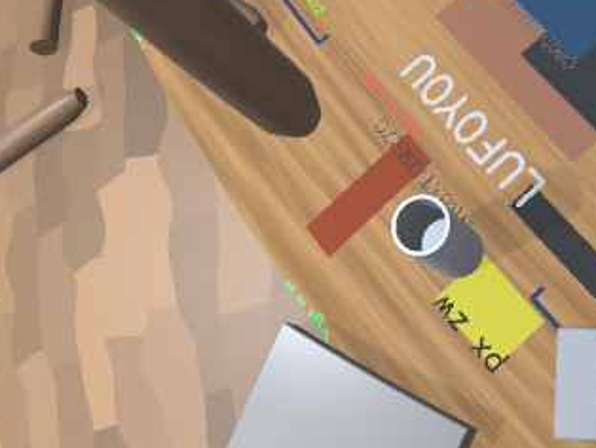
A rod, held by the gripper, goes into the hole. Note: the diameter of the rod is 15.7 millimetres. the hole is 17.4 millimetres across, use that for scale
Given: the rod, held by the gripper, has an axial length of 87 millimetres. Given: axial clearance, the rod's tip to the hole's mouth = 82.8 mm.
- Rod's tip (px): (302, 117)
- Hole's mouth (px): (420, 224)
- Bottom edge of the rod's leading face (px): (298, 137)
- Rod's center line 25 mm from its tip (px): (250, 73)
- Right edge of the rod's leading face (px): (320, 116)
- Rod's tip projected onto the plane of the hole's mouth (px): (418, 210)
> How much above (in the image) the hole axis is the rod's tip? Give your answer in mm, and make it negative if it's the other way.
5
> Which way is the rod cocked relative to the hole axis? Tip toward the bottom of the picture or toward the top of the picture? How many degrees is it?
0.0 degrees
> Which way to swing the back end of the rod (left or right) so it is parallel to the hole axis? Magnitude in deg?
0.0 degrees
